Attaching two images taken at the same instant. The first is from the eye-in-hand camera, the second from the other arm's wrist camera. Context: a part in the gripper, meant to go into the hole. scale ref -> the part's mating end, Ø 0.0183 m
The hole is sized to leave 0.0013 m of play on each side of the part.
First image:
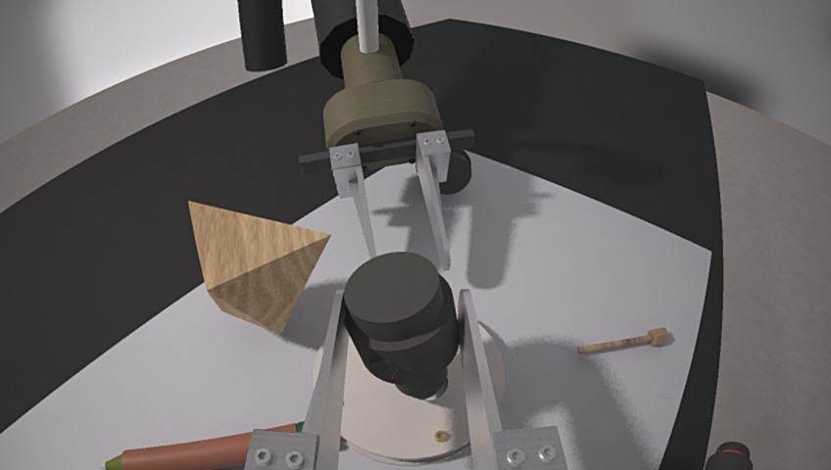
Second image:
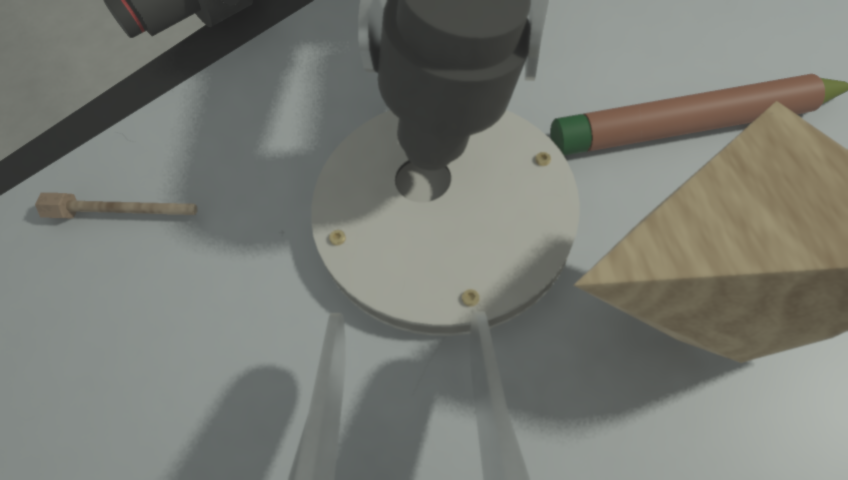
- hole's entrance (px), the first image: (426,382)
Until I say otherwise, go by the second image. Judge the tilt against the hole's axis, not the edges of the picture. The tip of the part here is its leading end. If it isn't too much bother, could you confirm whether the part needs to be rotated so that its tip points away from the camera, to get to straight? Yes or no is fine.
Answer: No
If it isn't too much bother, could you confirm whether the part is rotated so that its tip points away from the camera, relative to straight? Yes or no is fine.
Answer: Yes
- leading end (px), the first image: (423,382)
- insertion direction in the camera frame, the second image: [0.06, 0.49, 0.87]
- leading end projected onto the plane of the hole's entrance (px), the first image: (422,392)
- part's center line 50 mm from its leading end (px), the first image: (400,314)
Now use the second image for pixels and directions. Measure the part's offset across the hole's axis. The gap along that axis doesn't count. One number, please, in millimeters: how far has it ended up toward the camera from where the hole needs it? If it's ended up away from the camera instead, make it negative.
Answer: -5 mm
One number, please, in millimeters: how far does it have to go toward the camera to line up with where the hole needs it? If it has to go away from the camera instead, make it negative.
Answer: +5 mm
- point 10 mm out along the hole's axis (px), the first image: (427,371)
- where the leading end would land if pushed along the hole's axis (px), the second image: (430,166)
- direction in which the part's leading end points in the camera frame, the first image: [0.18, 0.76, 0.62]
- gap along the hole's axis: 9 mm
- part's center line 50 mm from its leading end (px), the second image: (454,40)
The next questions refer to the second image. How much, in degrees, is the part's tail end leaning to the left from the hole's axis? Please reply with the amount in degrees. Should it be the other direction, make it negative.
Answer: -11
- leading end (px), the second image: (429,150)
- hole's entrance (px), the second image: (423,178)
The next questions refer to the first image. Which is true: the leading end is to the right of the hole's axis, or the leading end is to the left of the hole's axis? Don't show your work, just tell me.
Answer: left
